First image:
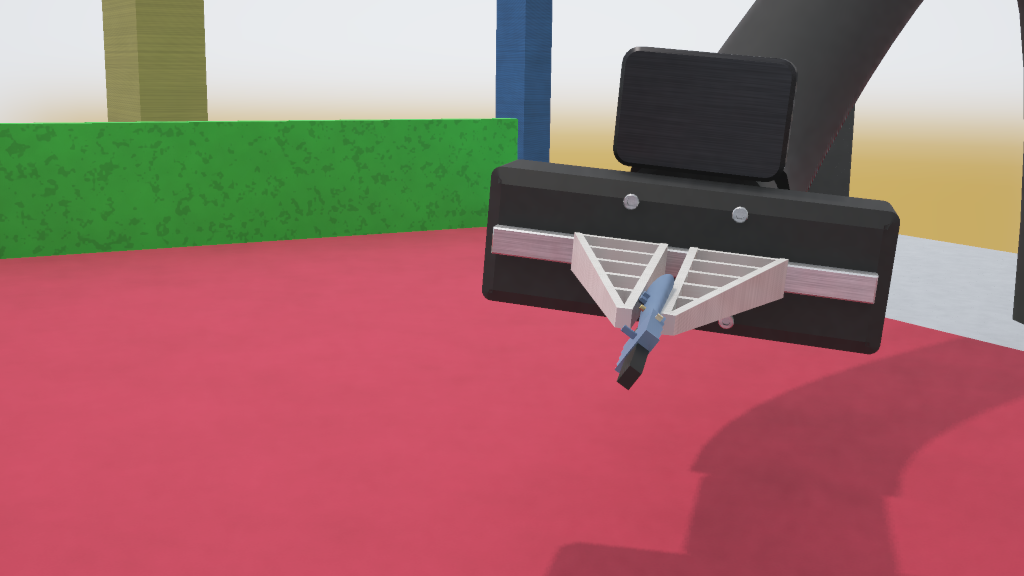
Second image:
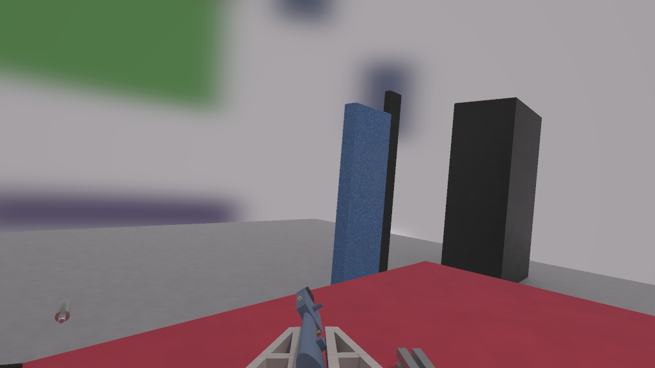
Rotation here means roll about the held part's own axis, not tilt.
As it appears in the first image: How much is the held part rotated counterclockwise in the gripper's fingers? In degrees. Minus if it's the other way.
-31
